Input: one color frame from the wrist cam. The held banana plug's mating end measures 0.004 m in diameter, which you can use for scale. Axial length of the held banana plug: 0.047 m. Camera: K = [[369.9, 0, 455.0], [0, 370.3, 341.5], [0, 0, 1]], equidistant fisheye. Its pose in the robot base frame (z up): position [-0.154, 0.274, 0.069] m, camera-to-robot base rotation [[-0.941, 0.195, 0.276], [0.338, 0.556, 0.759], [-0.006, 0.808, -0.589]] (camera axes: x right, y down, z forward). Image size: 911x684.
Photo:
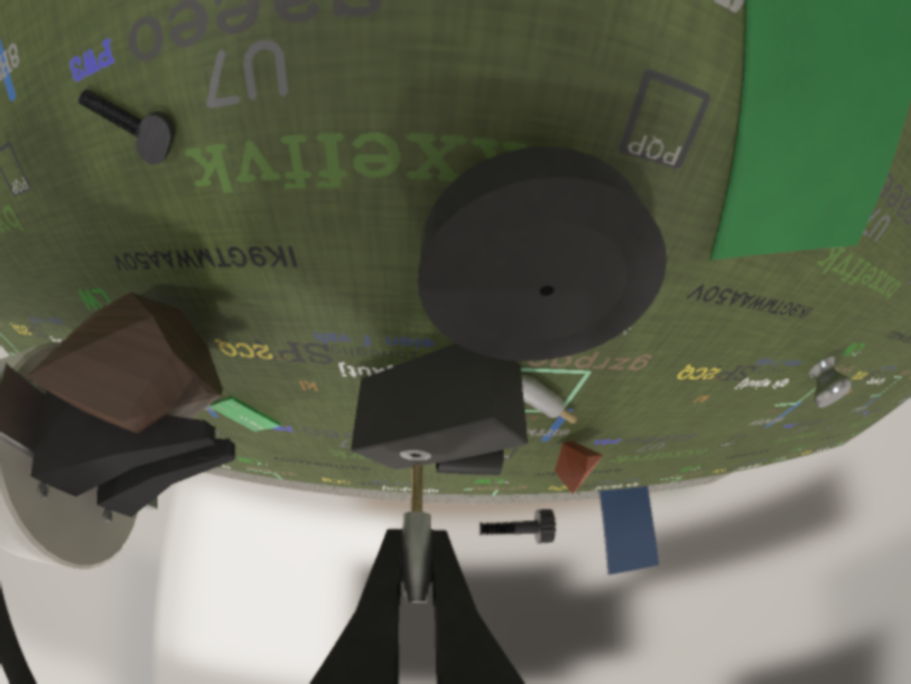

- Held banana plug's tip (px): (417, 465)
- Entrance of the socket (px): (415, 455)
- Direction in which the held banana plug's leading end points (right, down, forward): [-0.03, -0.74, 0.67]
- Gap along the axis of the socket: 0.19 cm
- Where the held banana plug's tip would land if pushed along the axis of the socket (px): (417, 460)
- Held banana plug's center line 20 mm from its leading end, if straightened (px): (415, 521)
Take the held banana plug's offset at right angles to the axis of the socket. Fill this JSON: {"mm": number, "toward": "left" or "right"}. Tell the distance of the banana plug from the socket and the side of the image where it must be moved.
{"mm": 0.9, "toward": "left"}
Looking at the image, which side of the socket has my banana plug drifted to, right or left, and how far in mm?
Right, 0.9 mm
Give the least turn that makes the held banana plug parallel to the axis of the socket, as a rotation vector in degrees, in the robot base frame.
[-5, 4, 0]
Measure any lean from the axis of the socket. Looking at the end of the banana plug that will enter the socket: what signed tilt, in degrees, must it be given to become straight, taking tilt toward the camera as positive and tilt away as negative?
5.9°
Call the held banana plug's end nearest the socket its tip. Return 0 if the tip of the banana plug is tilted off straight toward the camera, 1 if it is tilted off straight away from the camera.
1
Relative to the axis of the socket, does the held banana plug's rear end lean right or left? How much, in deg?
1.5 degrees right
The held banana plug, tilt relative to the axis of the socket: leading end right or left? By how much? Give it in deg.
1.5 degrees left
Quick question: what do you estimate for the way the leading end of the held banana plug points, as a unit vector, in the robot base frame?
[0.07, 0.08, -0.99]
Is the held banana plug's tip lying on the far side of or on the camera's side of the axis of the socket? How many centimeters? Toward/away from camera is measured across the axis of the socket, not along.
0.55 cm to the far side
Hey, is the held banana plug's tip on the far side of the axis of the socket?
Yes
